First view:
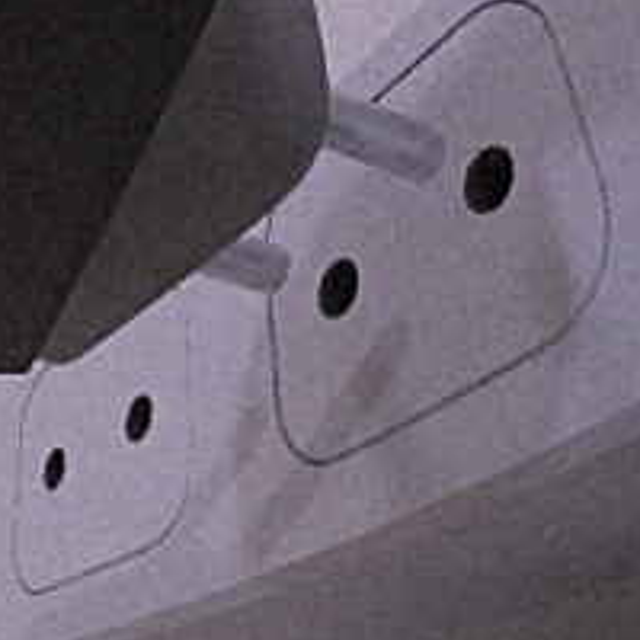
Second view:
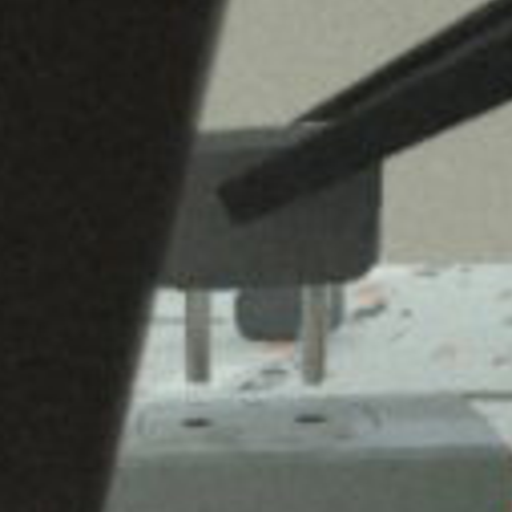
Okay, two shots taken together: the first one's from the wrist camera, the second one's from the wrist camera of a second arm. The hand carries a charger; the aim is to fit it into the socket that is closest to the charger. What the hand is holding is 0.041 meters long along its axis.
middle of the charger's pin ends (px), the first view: (350, 218)
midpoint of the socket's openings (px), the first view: (409, 237)
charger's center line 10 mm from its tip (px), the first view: (254, 186)
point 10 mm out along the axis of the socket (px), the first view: (321, 208)
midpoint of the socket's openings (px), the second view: (254, 421)
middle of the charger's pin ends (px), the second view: (255, 380)
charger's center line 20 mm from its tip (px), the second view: (257, 259)
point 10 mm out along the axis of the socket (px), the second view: (255, 362)
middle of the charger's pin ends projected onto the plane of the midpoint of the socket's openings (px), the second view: (254, 421)
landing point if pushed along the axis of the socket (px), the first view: (410, 239)
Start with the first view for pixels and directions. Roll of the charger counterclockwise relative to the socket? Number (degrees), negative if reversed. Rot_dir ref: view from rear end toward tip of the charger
0
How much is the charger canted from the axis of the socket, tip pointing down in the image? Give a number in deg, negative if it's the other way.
0
